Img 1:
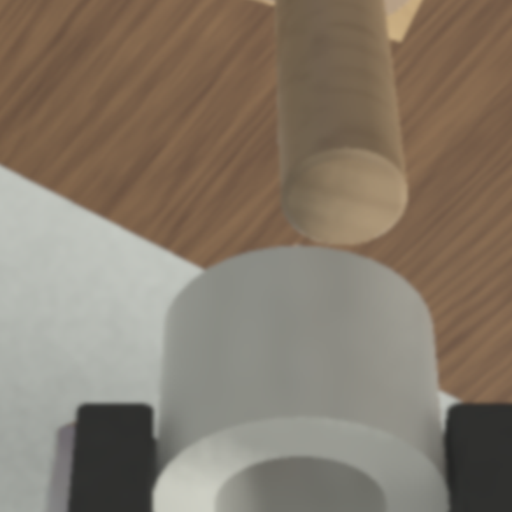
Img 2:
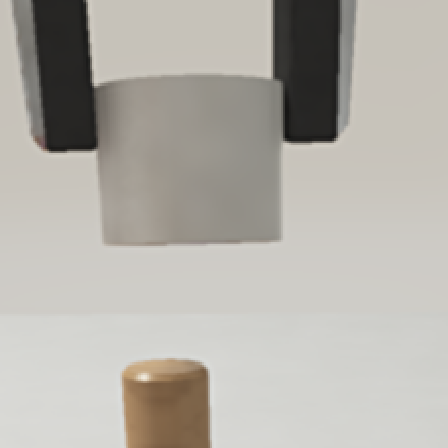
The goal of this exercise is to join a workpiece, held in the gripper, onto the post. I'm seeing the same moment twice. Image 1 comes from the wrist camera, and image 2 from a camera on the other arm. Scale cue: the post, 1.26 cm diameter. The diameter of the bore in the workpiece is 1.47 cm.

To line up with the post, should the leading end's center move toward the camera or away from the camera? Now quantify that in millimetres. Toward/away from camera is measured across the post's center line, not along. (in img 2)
3.6 mm toward
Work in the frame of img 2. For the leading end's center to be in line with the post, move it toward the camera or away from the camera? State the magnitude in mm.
3.6 mm toward
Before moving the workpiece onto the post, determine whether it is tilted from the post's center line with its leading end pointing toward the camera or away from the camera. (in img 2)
Toward
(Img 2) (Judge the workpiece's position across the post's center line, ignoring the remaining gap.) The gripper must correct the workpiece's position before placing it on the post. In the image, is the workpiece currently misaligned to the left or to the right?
To the right
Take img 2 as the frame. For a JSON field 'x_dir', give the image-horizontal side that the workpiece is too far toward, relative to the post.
right
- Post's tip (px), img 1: (344, 202)
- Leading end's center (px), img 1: (297, 336)
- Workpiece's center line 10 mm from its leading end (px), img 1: (298, 422)
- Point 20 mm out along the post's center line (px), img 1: (355, 348)
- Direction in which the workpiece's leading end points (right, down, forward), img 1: [0.02, -0.70, 0.71]
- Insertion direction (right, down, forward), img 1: [0.01, -0.65, 0.76]
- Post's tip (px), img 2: (164, 366)
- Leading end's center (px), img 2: (192, 244)
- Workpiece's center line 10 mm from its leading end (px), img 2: (189, 164)
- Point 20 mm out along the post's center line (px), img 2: (157, 212)
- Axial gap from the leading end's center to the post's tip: 15.6 mm
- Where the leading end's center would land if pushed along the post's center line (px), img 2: (196, 360)
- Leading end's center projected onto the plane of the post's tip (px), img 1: (292, 225)
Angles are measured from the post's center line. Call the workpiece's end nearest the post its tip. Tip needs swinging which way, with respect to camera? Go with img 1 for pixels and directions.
Away from the camera.
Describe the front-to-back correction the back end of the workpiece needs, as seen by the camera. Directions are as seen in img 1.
Leaning toward the camera
